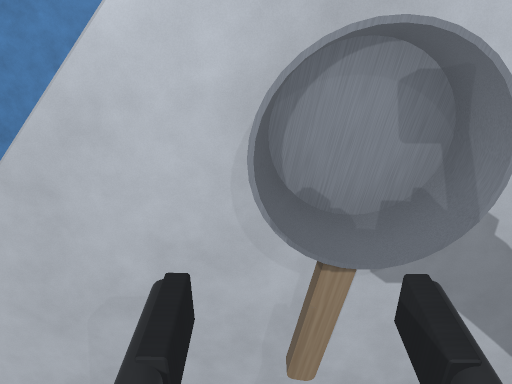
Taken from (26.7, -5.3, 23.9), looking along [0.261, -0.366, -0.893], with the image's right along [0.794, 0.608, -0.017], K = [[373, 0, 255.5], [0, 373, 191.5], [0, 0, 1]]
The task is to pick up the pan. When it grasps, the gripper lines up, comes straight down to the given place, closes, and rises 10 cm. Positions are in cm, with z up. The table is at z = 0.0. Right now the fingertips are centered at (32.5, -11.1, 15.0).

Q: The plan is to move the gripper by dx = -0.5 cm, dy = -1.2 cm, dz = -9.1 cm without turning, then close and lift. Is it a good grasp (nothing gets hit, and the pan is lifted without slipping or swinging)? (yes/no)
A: no

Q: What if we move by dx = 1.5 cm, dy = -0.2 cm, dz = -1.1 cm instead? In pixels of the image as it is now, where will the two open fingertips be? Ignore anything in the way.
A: (229, 299) and (412, 300)

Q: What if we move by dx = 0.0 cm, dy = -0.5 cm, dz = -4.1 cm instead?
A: (202, 236) and (356, 236)

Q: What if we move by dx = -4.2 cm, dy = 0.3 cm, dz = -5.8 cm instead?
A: (135, 149) and (288, 149)
